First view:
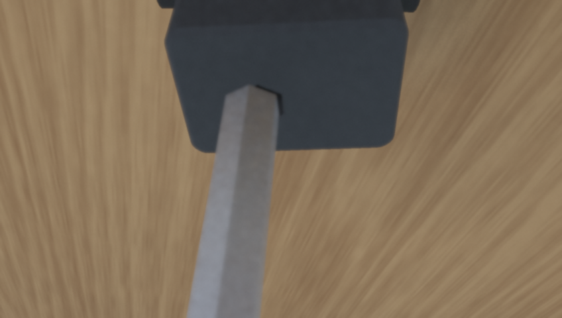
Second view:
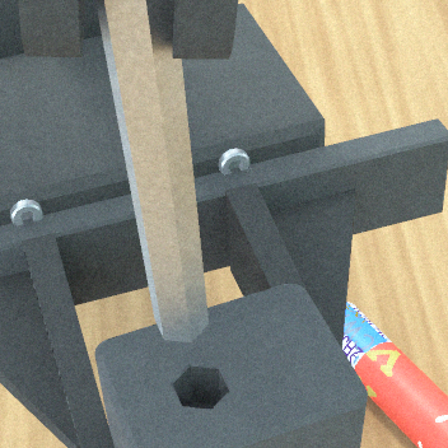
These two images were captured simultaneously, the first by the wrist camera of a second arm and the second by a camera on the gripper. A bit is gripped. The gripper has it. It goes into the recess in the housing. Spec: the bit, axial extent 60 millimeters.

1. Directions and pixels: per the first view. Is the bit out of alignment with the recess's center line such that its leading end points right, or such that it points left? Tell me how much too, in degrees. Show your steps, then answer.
Leading end at (253, 102)
20 mm back along its center line: (229, 277)
If it were straight, that would be at (241, 264)
The difference has a component of 11.0 px left
At about 12.01 px/mm, that's 11.0 / 12.01 = 0.9 mm
Its rear end leans asin(0.9 / 20) = 3° that way, so its leading end points right
=> right, 3°
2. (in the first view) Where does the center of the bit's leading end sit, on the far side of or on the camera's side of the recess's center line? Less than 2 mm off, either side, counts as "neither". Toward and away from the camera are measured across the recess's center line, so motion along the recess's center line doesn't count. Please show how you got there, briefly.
The first view: leading end at (253, 102), recess at (259, 106)
The second view: leading end at (181, 322), recess at (200, 386)
Let g be the gap along the axis, d the offset away from the first view's camera, and s the offset to the right in the first view
s ≈ -0.8 mm
In the first view it looks -0.4 mm out along the axis: 0.67 g + 0.74 d + 0.01 s = -0.4
In the second view it looks 7.2 mm out along the axis: 0.59 g - 0.8 d + 0.12 s = 7.2
Solving: g = 5.2 mm, d = -5.3 mm
=> camera's side
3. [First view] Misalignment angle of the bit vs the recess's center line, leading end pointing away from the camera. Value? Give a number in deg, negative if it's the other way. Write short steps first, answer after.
If it were straight, the bit would be seen about 41° from end-on
It's seen about 48° from end-on
Its rear end leans 48 - 41 = 7° away from the camera, so its leading end points towards the camera
=> -7
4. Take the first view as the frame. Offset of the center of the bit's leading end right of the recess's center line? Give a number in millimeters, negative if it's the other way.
-0.8
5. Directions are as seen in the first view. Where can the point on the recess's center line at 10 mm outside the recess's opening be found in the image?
(256, 167)
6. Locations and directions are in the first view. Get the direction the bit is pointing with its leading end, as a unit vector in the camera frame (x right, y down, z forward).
[0.07, -0.81, 0.59]
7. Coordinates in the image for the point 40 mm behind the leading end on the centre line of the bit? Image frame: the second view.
(142, 49)
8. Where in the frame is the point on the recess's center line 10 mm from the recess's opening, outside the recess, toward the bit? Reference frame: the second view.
(196, 329)
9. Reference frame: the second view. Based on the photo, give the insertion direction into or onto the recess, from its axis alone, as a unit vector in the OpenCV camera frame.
[0.09, 0.65, 0.75]
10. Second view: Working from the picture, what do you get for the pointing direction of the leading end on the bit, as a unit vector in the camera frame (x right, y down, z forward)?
[0.12, 0.56, 0.82]
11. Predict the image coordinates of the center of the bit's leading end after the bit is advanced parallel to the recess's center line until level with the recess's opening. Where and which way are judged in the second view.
(184, 351)
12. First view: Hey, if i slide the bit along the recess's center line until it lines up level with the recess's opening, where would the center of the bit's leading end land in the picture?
(255, 72)
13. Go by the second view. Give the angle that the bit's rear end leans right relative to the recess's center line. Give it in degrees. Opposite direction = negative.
-2
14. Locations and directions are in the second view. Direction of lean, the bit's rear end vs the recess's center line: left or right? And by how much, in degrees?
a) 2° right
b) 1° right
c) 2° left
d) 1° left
c
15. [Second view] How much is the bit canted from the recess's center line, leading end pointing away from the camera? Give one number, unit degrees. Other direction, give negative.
+7
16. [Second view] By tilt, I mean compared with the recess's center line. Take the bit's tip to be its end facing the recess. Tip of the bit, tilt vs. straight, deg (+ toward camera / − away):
-7°
